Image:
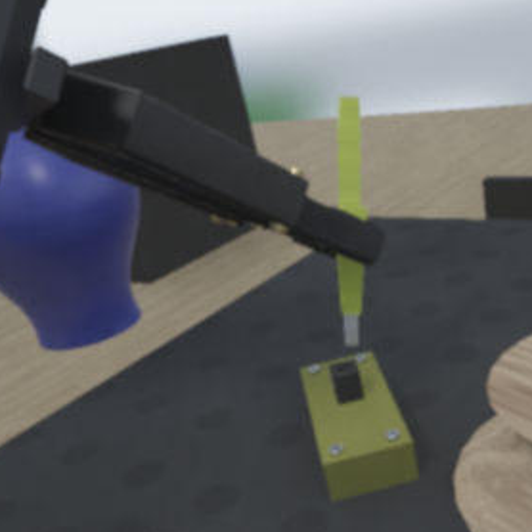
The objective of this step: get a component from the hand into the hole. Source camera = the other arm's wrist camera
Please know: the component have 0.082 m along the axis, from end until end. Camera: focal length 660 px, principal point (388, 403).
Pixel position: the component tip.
(351, 344)
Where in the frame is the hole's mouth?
(343, 367)
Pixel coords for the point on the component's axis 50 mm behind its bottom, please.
(349, 200)
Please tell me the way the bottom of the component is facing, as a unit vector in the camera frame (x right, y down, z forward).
[0.00, 0.95, 0.31]
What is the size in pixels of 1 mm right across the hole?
2.7
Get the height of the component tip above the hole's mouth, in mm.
8 mm
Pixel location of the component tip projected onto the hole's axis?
(339, 347)
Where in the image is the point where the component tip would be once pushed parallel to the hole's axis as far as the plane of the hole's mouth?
(355, 364)
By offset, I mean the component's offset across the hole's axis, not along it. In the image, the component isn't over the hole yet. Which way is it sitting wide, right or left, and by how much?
Right, 5 mm
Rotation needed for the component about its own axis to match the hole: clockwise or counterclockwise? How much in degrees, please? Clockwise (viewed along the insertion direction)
Hard to tell from this view: probably between 63° clockwise and 11° counterclockwise. I'd look again from closer, or from another side.
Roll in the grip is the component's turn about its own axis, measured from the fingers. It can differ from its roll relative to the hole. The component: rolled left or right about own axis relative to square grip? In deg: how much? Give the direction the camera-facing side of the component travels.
Hard to tell from this view: somewhere between 84° left and 11° left. A closer look or another angle would help.
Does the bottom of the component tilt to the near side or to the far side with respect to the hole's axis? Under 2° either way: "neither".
near side
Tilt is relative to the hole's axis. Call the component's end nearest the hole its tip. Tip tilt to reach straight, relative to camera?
13° away from the camera.
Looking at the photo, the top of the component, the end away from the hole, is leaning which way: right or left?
right
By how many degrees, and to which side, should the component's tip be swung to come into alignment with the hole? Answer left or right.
11 degrees, right
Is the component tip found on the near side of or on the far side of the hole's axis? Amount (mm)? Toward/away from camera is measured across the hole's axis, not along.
far side, 1 mm
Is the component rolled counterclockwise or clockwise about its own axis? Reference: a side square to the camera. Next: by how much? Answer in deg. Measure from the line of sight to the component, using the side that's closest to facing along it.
Hard to tell from this view: probably between 56° clockwise and 18° counterclockwise. I'd look again from closer, or from another side.
